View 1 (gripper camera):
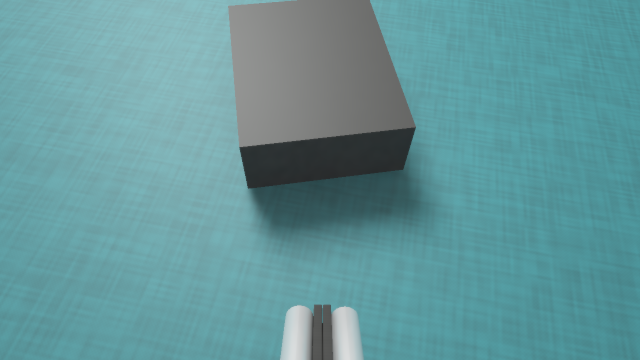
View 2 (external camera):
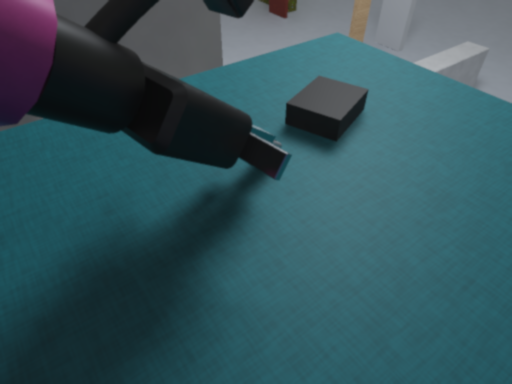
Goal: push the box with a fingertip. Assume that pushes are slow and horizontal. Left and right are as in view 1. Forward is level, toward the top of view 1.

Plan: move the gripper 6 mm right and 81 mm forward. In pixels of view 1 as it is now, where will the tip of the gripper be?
(339, 95)

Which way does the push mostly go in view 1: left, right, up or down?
up

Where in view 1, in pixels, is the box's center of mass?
(312, 84)

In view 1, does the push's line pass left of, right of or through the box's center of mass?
Right of it

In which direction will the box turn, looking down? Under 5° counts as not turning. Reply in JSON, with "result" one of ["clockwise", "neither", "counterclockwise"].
{"result": "counterclockwise"}
